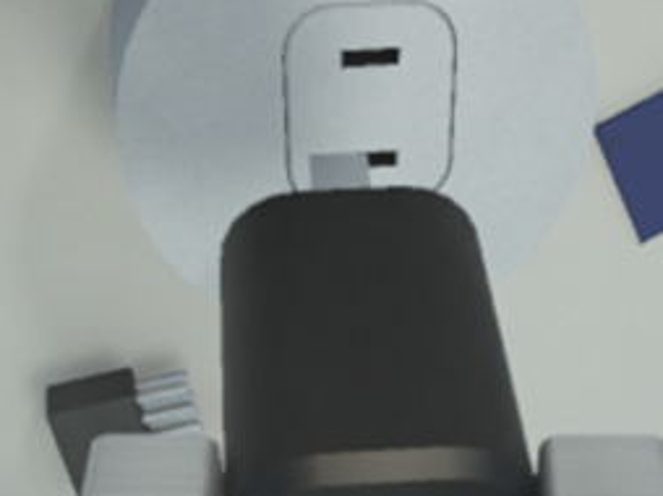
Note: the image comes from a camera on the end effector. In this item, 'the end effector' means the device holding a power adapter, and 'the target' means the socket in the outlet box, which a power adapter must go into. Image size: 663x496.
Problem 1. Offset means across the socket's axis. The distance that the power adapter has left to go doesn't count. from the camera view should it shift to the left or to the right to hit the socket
to the right
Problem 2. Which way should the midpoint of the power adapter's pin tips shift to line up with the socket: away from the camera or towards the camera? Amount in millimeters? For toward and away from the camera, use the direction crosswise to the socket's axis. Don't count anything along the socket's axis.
2.8 mm towards
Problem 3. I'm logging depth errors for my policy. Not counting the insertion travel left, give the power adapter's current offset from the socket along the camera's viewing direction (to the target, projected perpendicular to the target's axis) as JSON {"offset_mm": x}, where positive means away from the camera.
{"offset_mm": 2.8}
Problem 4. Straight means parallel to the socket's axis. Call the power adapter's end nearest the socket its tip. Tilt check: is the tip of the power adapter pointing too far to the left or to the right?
right
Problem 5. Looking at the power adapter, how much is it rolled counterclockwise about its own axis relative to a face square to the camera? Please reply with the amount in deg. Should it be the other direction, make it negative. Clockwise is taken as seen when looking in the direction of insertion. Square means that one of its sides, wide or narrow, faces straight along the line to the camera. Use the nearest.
-5
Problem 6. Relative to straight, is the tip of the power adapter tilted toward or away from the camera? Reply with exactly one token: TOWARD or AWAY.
TOWARD
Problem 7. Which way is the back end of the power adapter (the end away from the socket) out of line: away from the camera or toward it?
Away from the camera
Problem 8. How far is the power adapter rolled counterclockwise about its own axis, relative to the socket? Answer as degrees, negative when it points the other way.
1
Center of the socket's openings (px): [370, 109]
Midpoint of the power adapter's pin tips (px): [338, 207]
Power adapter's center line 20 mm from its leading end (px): [351, 313]
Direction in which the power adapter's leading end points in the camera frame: [-0.09, -0.72, 0.69]
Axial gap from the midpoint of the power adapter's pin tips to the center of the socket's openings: 14.4 mm
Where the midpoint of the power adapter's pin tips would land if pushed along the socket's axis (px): [320, 152]
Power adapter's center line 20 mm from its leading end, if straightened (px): [366, 296]
